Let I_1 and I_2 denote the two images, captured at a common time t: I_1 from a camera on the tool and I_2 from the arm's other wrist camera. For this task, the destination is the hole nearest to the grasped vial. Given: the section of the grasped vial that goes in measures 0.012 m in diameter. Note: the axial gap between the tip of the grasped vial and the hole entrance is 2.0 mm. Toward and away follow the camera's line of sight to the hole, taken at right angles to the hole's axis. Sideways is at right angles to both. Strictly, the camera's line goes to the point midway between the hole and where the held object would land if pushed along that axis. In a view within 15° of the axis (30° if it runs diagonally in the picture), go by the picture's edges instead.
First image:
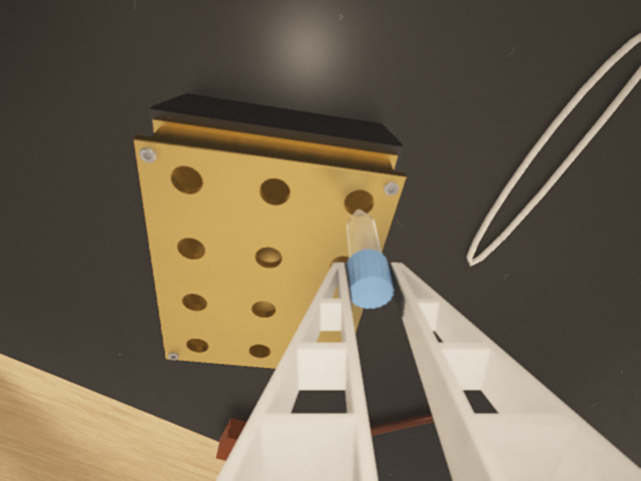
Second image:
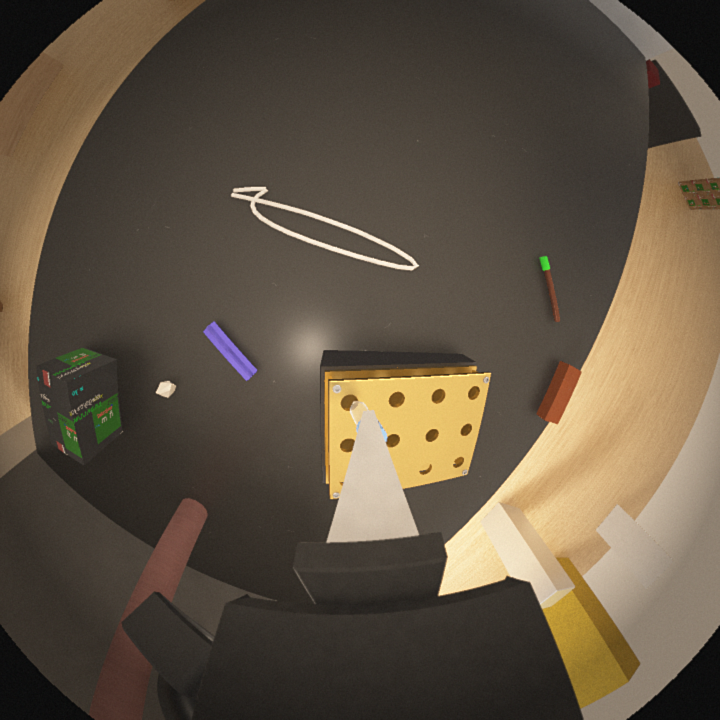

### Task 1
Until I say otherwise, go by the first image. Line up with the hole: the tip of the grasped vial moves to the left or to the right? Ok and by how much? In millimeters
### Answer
right, 0.8 mm
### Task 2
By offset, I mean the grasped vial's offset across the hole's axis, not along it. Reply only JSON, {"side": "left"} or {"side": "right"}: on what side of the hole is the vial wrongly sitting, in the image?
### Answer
{"side": "left"}
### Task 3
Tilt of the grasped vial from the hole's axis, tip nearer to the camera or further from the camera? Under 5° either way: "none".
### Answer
none
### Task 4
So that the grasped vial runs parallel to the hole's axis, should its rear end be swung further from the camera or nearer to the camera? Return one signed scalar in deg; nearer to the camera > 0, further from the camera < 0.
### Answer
0
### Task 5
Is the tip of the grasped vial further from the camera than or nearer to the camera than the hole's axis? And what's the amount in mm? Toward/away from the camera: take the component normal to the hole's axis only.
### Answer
further, 3.3 mm
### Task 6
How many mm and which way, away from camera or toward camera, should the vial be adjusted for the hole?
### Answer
3.3 mm toward the camera.
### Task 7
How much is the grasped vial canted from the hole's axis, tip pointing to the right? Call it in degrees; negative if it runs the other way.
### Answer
0
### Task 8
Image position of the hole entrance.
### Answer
(359, 203)
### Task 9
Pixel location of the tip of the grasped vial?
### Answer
(358, 212)
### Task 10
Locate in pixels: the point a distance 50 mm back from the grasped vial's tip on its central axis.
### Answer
(371, 292)
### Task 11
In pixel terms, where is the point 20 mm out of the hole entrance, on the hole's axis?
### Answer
(363, 229)
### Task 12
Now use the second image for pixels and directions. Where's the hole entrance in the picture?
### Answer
(349, 402)
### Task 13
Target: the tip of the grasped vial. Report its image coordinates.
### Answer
(354, 403)
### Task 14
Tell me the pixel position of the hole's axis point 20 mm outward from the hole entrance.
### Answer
(355, 414)
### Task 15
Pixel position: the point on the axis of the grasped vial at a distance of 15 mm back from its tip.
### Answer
(359, 412)
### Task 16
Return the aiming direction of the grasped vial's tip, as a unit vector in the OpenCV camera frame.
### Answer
[-0.24, -0.28, 0.93]
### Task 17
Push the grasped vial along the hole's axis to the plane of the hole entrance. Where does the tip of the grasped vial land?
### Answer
(354, 402)
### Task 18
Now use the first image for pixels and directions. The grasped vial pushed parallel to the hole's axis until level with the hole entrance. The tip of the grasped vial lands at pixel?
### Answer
(358, 209)
